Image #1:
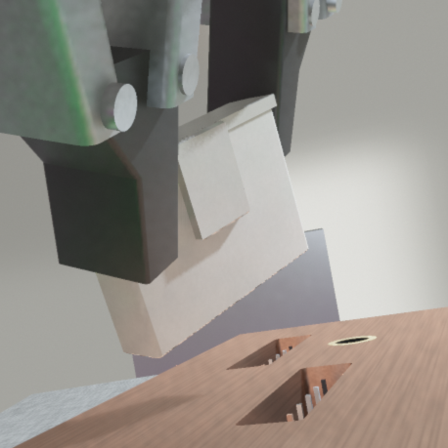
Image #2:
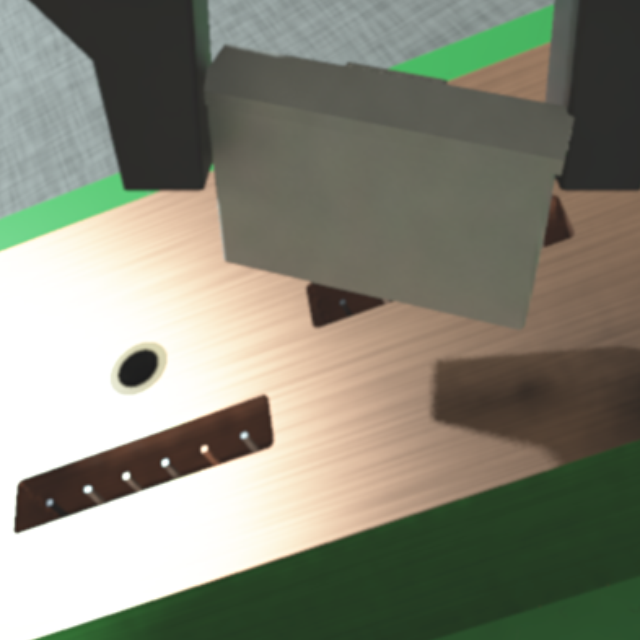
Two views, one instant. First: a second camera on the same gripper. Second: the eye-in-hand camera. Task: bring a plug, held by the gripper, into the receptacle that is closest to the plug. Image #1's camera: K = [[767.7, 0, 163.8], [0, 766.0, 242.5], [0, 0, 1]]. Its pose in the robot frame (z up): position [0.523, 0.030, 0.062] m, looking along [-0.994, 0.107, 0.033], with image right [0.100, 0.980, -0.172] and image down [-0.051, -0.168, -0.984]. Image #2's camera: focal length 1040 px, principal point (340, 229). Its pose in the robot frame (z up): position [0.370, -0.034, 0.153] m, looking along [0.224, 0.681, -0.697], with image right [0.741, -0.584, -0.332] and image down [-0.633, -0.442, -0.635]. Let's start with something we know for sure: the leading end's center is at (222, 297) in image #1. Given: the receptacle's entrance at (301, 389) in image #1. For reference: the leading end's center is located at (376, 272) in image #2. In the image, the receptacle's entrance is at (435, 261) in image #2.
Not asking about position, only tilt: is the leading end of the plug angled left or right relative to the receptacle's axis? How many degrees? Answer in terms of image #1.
right, 6°
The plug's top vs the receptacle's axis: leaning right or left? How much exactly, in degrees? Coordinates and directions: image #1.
left, 6°
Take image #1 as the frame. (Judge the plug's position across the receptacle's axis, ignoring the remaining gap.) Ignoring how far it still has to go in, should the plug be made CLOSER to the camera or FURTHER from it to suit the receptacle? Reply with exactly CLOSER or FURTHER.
CLOSER
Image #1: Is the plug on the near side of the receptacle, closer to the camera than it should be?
No
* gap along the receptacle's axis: 15.0 mm
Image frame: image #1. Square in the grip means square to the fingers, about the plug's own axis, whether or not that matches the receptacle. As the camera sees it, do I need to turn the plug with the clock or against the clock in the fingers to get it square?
against
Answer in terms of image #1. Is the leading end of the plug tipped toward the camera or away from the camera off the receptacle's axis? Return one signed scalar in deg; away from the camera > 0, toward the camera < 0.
19
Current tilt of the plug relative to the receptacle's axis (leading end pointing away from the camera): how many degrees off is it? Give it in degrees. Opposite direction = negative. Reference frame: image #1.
19
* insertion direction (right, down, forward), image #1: [0.17, 0.98, -0.03]
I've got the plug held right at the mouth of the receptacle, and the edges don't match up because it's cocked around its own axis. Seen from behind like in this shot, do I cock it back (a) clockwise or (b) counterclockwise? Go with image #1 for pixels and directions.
b
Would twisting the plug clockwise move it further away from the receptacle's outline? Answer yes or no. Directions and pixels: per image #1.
Yes
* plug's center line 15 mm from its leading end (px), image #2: (380, 185)
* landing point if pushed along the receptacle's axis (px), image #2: (410, 339)
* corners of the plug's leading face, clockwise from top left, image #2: (245, 218), (535, 282), (523, 332), (221, 262)
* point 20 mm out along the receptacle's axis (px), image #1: (277, 257)
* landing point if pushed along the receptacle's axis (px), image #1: (239, 388)
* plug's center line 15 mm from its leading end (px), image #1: (196, 212)
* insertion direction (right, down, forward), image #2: [0.33, 0.64, 0.70]
